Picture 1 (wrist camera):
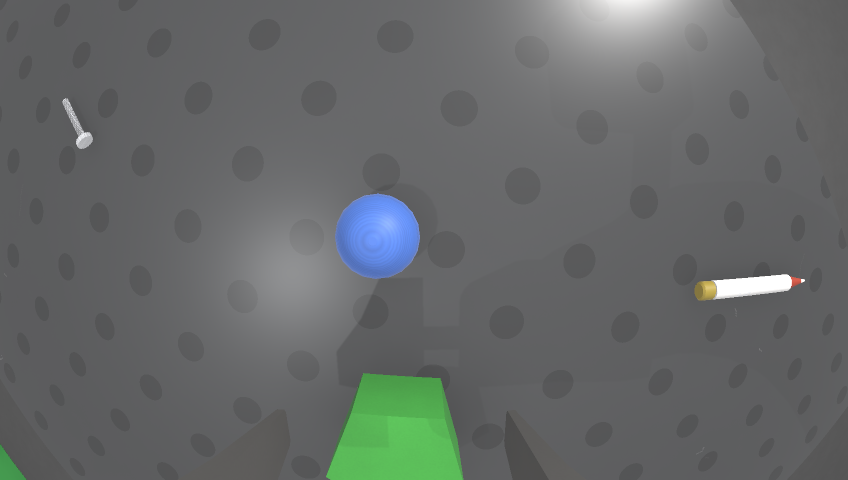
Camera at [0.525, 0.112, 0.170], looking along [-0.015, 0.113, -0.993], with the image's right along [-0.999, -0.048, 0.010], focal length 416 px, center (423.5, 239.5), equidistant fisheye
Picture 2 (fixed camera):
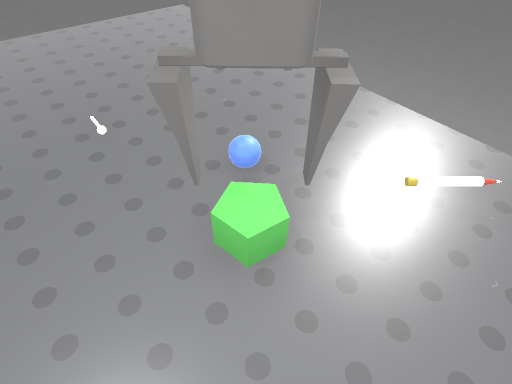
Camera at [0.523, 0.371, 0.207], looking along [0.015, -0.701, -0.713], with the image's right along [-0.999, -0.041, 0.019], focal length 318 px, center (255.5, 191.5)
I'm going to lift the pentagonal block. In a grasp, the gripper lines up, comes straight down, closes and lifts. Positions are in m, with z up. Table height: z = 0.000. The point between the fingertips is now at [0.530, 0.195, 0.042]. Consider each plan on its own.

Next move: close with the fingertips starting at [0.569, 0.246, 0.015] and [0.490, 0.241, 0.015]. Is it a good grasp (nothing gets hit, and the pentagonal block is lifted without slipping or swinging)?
No

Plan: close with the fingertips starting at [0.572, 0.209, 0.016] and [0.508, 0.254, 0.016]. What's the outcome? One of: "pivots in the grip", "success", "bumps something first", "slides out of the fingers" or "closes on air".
success

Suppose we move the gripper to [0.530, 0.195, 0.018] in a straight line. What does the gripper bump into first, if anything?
Nothing

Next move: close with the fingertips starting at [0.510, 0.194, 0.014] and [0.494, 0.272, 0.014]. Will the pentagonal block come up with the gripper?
No

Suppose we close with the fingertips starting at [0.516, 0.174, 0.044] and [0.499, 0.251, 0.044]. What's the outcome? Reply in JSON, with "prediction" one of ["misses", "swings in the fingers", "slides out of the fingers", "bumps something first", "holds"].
{"prediction": "misses"}
